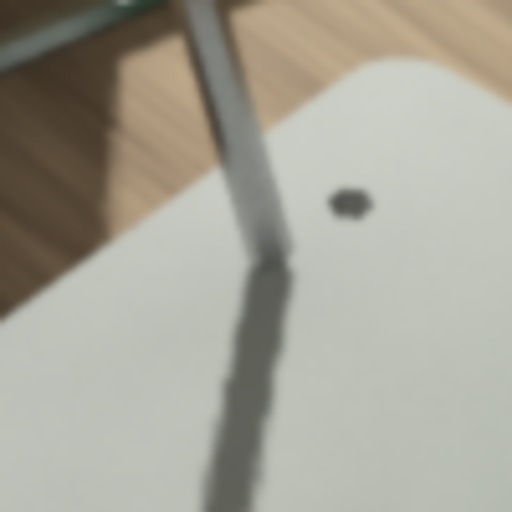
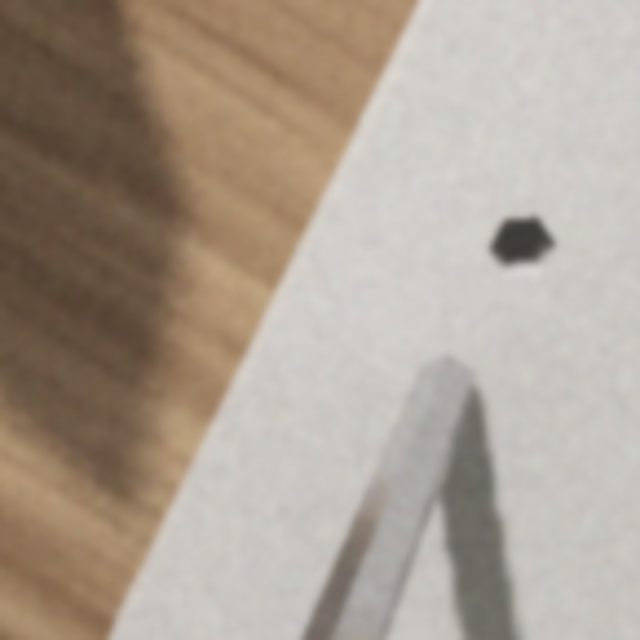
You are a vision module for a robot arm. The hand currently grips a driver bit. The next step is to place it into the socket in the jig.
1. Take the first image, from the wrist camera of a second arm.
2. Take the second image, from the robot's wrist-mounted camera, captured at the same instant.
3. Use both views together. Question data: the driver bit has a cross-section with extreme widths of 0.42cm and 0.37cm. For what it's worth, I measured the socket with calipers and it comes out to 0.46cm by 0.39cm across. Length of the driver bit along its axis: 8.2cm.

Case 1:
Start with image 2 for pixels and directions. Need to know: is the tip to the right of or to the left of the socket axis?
Left
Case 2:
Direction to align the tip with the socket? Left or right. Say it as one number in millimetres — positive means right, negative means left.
+5.7
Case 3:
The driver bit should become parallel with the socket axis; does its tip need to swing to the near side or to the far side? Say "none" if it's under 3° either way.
Far side
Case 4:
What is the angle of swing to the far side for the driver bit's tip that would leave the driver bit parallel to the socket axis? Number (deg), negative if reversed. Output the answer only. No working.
+4
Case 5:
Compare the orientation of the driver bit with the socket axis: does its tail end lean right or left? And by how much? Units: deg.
Left, 10°
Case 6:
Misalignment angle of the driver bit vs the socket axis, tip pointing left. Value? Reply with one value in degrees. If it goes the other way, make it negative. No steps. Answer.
-10
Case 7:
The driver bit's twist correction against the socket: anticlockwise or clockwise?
The twist correction is clockwise.
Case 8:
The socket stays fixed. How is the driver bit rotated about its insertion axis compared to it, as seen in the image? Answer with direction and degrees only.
counterclockwise 24 degrees
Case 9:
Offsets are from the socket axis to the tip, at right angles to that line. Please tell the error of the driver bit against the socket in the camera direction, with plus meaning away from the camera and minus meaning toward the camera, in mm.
+8.7 mm
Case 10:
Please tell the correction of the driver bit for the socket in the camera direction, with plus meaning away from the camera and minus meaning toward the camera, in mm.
-8.7 mm
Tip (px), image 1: [271, 256]
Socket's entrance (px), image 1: [350, 203]
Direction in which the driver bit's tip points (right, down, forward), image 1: [0.23, 0.68, 0.70]
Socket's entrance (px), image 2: [522, 246]
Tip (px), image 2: [447, 380]
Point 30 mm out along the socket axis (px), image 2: [551, 412]
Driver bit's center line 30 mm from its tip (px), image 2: [352, 620]
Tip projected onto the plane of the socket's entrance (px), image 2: [447, 377]
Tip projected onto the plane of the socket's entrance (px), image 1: [271, 260]
